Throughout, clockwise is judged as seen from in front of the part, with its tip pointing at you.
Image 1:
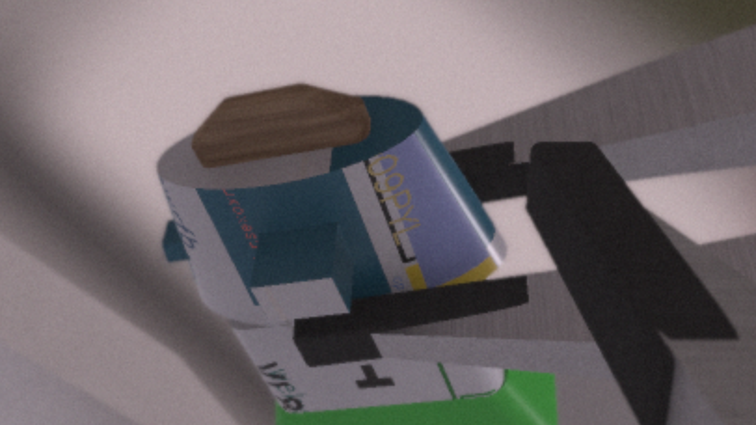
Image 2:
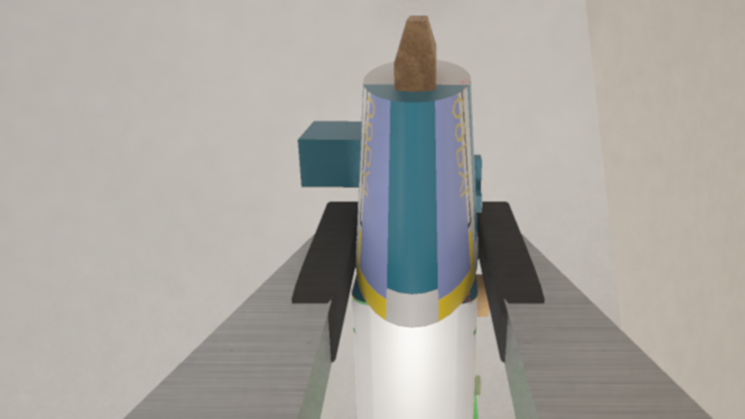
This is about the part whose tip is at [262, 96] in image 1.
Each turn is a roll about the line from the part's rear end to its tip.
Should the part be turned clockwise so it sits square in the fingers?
no
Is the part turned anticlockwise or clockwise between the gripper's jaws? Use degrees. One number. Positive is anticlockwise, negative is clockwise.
-2
